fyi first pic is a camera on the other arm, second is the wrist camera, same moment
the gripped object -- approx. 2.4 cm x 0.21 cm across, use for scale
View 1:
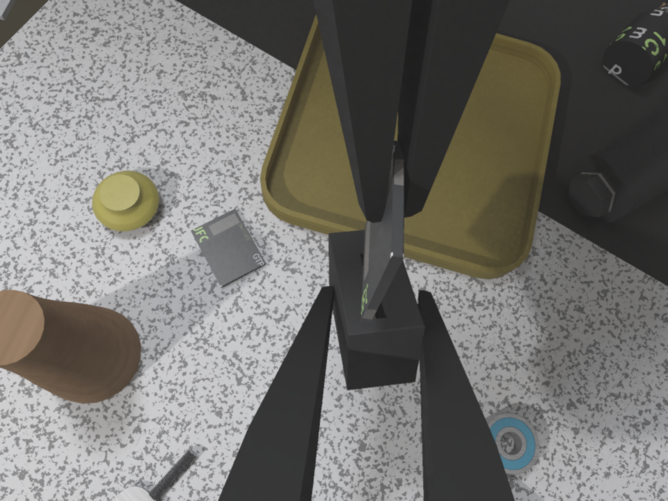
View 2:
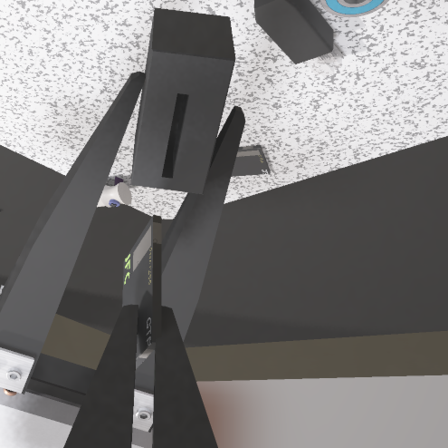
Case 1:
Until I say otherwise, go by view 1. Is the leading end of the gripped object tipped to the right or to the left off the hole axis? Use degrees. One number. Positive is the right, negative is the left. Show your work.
Leading end at (367, 271)
30 mm back along its center line: (396, 201)
If it were straight, that would be at (374, 160)
The difference has a component of 24.2 px to the right
At about 5.5 px/mm, that's 24.2 / 5.5 = 4.4 mm
Its rear end leans asin(4.4 / 30) = 8° that way, so its leading end points to the left
Answer: -8

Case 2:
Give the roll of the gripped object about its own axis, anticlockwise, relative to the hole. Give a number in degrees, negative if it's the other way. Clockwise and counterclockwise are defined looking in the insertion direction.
-11

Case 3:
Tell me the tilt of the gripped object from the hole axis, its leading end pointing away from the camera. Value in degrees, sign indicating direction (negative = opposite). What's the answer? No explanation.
19

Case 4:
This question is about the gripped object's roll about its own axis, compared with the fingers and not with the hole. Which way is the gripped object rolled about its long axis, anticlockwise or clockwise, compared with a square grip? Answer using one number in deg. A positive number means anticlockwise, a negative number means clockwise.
-17

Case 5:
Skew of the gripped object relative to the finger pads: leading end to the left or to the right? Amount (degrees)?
1° left

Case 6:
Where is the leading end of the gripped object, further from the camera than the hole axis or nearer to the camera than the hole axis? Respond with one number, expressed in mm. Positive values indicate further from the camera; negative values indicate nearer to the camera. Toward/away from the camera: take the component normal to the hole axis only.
-17.5

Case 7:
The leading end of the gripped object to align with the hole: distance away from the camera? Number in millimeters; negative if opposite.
17.5

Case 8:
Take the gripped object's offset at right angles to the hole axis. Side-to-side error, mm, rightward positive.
-1.4 mm

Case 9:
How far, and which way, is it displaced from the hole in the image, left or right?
1.4 mm left
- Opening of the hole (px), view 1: (372, 283)
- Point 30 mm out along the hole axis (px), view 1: (378, 197)
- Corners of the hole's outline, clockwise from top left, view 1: (359, 253), (369, 252), (387, 317), (376, 318)
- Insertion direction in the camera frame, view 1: [0.00, 0.73, 0.69]
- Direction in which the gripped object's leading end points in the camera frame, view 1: [-0.11, 0.45, 0.89]
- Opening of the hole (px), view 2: (174, 137)
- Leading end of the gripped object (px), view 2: (141, 239)
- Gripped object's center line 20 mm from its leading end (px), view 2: (140, 312)
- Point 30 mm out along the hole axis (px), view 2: (174, 207)
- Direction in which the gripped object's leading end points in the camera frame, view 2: [0.06, -0.87, 0.48]
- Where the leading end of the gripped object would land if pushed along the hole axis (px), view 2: (144, 188)
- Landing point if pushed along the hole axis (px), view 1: (364, 333)
